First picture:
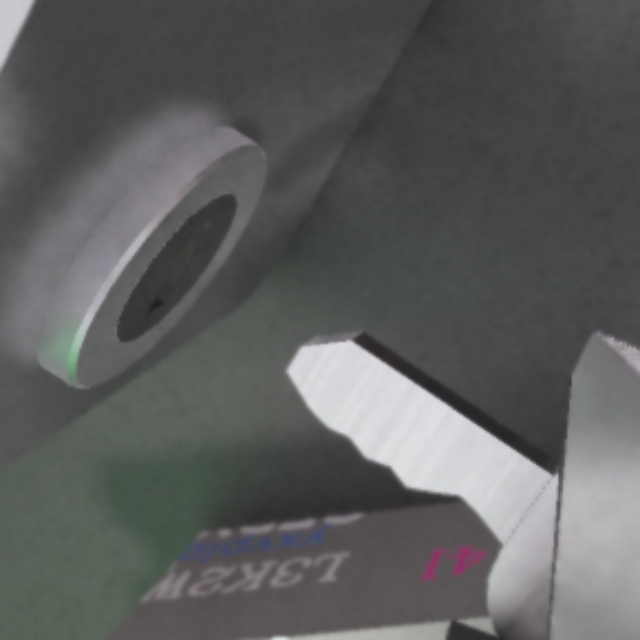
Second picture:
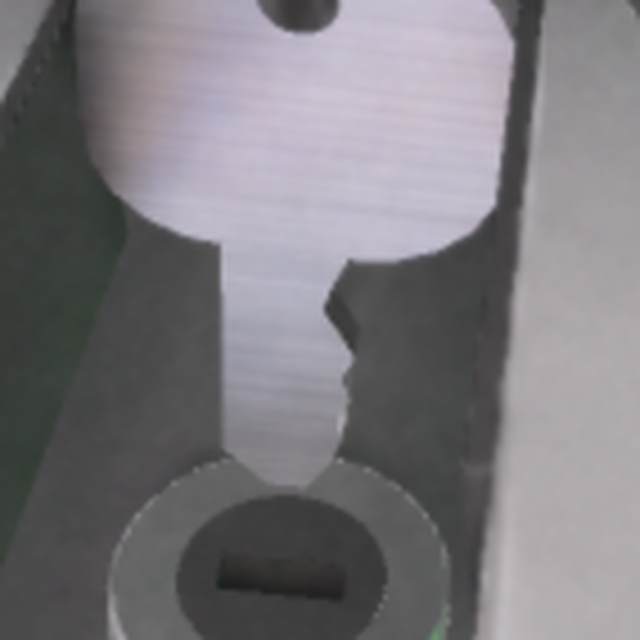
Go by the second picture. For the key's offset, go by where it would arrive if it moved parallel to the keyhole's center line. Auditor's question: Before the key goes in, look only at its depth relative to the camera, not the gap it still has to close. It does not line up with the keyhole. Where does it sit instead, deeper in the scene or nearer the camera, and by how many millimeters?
Nearer the camera, 0.7 mm
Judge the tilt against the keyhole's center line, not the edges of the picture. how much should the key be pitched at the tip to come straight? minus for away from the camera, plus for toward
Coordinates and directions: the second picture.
+3°
